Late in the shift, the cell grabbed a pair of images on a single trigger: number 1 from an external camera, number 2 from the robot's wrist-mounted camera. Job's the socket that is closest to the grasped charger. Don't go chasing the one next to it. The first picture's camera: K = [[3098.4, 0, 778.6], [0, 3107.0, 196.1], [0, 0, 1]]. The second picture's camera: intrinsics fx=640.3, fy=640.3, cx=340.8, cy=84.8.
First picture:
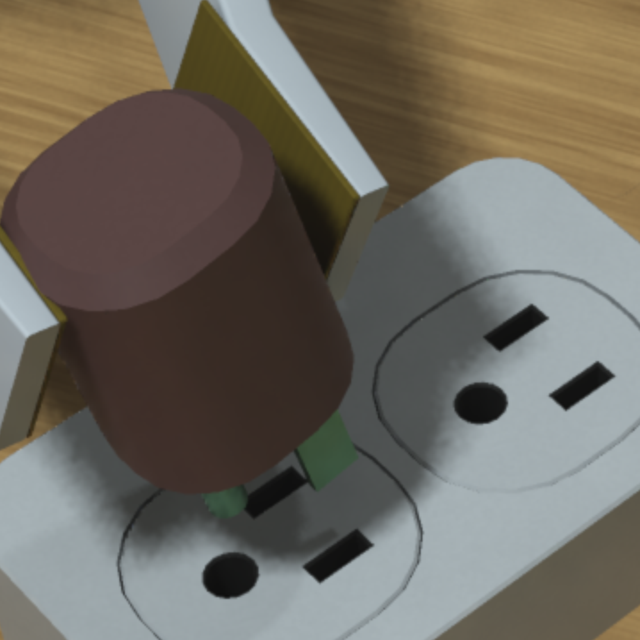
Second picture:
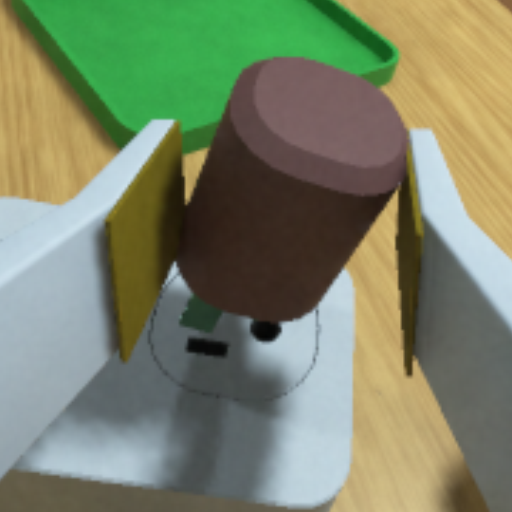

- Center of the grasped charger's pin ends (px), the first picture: (268, 471)
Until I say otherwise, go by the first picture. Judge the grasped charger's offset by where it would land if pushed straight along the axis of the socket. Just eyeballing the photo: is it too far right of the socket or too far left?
It's too far right.
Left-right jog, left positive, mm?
1.2 mm
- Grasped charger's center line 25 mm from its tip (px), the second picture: (267, 228)
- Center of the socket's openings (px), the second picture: (237, 323)
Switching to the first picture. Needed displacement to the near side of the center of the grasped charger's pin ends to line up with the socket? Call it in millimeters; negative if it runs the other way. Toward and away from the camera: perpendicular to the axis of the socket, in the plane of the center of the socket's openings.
3.7
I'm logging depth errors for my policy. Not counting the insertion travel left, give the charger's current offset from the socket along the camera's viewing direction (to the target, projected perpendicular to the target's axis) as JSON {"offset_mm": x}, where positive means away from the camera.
{"offset_mm": 3.7}
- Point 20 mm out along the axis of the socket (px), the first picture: (252, 443)
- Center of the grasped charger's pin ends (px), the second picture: (228, 303)
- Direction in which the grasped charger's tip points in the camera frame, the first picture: [0.13, 0.62, 0.78]
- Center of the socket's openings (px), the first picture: (270, 547)
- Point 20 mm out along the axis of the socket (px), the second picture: (252, 261)
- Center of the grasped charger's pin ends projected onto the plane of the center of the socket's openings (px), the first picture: (276, 520)
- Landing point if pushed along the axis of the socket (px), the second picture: (221, 332)
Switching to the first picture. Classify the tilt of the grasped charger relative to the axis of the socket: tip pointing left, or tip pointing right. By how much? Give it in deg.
9° right
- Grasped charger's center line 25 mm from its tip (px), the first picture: (208, 347)
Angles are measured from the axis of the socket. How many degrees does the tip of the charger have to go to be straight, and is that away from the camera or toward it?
2°, toward the camera
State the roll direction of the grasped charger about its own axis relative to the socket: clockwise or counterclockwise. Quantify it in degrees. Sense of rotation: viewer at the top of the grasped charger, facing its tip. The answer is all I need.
0°
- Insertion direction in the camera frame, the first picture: [-0.02, 0.67, 0.74]
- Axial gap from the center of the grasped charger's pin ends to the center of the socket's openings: 9.7 mm
